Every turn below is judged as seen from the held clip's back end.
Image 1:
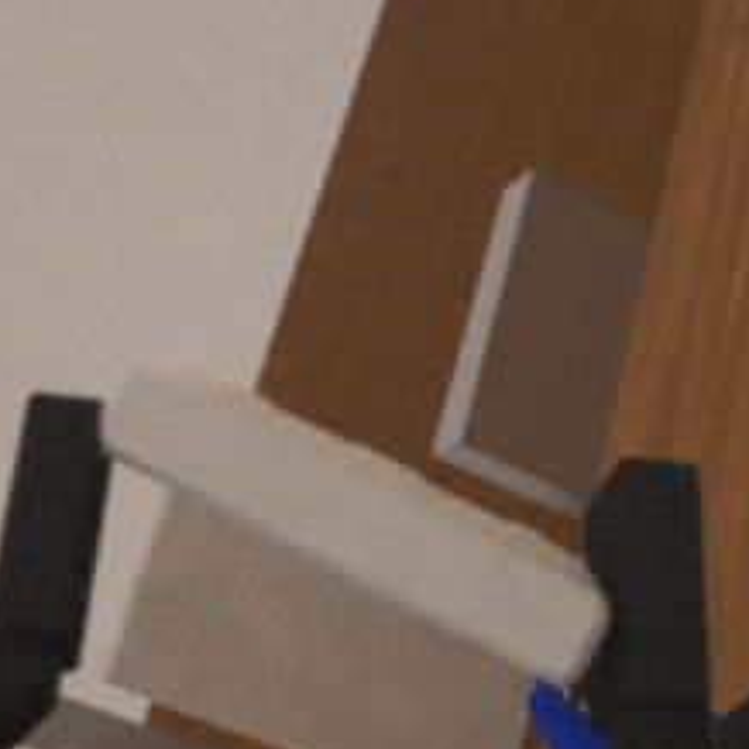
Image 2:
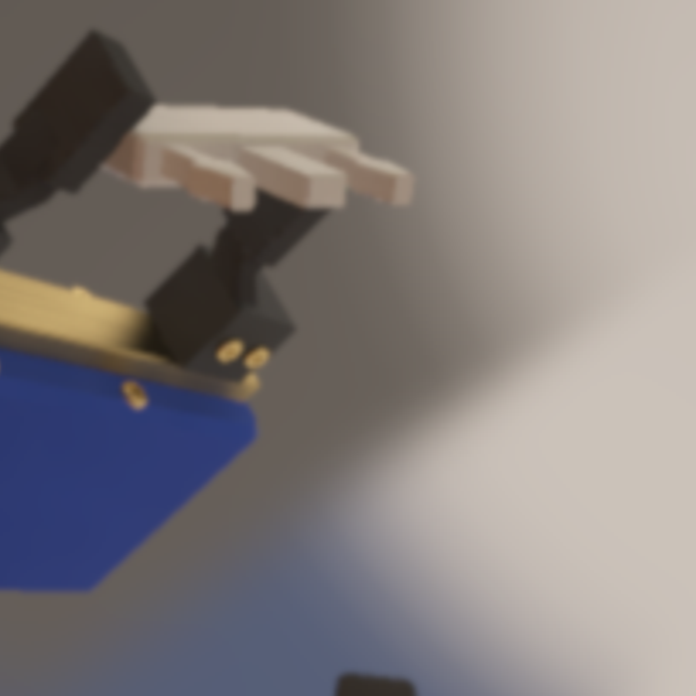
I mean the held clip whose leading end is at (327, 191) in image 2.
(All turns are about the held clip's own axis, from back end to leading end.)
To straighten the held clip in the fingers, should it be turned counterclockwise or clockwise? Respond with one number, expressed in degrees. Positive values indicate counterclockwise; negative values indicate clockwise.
19

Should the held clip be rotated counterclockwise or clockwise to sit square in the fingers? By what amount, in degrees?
19° counterclockwise
